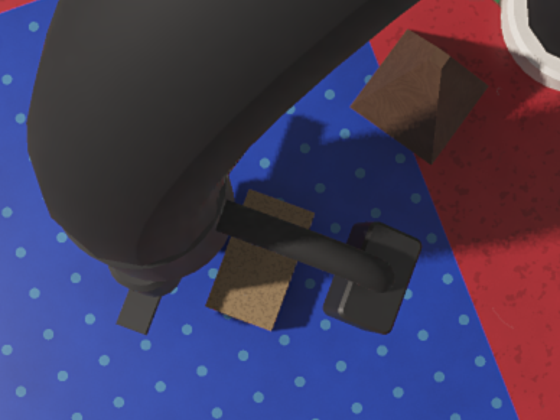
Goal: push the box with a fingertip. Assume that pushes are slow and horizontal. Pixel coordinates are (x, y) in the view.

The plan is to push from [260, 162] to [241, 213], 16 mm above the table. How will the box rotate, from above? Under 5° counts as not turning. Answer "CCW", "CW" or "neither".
CCW
